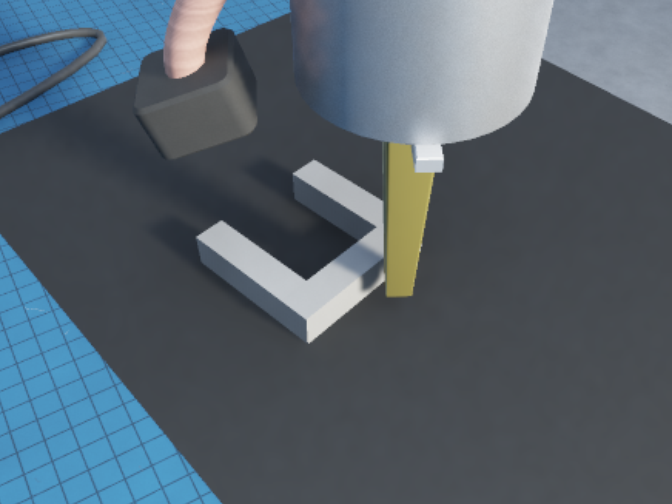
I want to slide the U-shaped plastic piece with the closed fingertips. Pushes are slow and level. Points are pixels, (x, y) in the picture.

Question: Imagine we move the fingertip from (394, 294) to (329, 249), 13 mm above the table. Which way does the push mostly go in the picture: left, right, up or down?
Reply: left

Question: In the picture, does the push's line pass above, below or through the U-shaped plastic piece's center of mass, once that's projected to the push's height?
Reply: Through it

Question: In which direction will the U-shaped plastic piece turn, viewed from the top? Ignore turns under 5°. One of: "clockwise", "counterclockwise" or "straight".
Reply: straight
